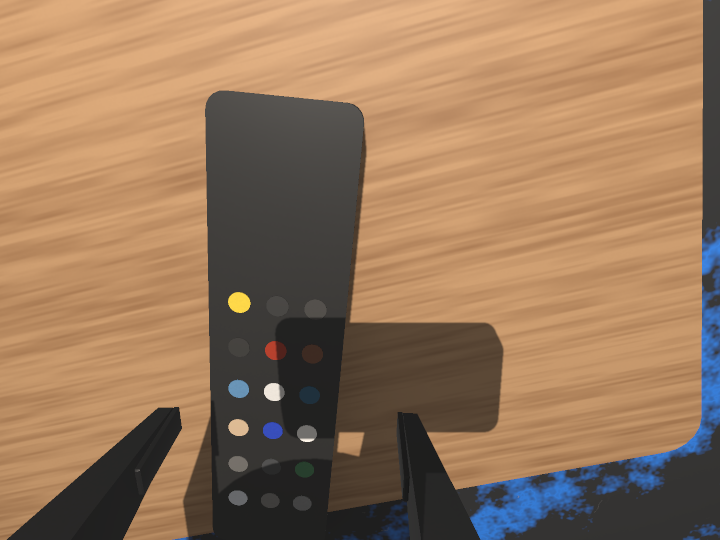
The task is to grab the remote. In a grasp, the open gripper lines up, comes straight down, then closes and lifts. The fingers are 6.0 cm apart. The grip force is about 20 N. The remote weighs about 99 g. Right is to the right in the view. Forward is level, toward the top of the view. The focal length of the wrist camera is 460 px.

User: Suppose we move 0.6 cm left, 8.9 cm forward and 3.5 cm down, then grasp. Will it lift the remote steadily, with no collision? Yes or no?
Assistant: No
